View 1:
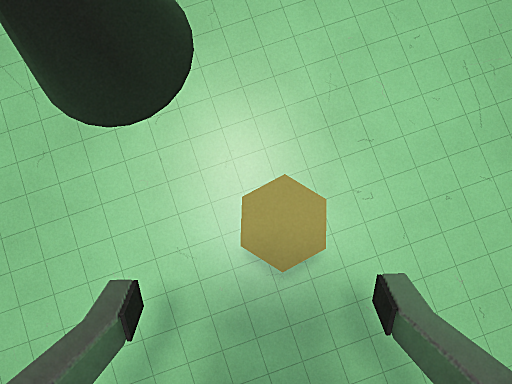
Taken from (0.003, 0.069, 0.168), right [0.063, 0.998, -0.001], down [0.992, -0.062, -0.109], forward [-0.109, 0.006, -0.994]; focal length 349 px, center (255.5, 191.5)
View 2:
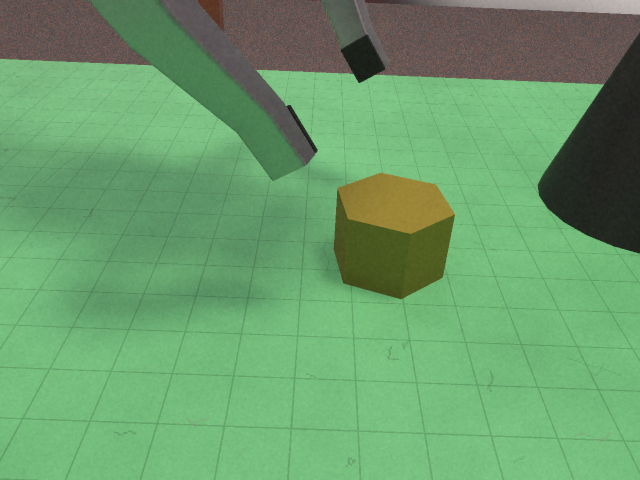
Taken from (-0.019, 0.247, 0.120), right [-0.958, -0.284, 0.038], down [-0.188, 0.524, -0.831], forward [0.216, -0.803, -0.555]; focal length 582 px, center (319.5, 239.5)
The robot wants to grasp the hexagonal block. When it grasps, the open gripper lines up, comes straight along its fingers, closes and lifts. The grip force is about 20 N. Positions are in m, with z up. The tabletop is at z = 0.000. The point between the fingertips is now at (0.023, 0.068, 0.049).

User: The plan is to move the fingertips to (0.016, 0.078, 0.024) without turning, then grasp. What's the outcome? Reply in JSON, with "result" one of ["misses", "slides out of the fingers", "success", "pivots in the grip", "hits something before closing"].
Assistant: {"result": "slides out of the fingers"}

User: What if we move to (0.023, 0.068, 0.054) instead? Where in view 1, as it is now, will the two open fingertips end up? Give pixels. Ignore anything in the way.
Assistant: (136, 295) and (379, 290)
